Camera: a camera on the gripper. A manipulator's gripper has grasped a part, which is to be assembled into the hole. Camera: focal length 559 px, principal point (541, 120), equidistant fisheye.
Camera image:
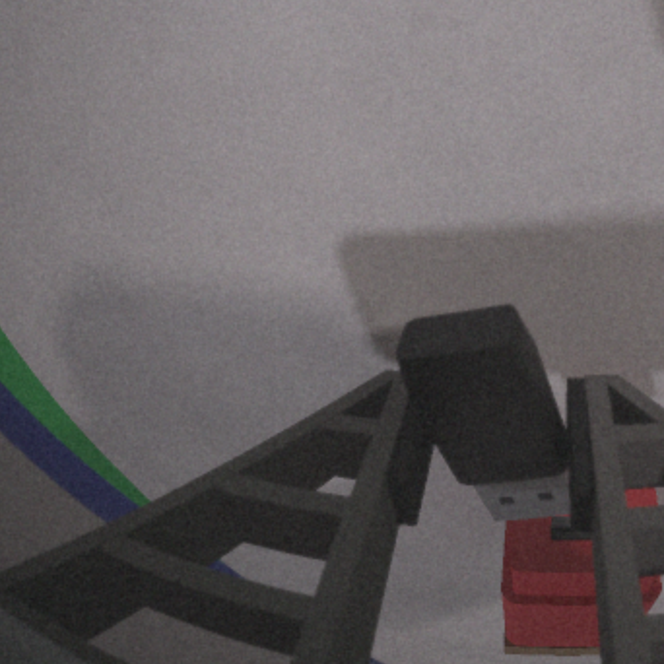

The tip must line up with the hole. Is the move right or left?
right
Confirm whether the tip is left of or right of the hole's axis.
left
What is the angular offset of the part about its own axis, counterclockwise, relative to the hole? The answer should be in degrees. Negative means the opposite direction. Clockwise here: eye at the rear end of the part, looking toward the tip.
1
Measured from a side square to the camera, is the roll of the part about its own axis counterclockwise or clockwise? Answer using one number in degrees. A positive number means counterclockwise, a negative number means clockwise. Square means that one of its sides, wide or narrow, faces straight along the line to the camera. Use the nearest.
-22
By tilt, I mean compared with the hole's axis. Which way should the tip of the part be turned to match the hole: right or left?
Left
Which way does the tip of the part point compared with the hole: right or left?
Right
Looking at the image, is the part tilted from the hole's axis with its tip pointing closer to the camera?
yes
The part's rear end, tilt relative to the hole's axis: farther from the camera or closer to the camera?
farther
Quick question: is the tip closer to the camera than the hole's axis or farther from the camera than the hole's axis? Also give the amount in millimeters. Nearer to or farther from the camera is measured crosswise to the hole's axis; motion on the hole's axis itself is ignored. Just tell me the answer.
closer, 5 mm
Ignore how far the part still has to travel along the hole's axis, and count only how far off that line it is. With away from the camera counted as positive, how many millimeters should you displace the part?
5 mm
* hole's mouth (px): (587, 528)
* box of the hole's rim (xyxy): [550, 516, 625, 540]
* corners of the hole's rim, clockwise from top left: (551, 516), (623, 516), (625, 539), (550, 540)
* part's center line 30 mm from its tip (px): (469, 363)
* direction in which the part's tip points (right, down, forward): [0.24, 0.92, 0.30]
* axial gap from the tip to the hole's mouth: 16 mm
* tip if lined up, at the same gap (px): (597, 486)
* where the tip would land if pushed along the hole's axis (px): (534, 546)
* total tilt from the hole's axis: 16°
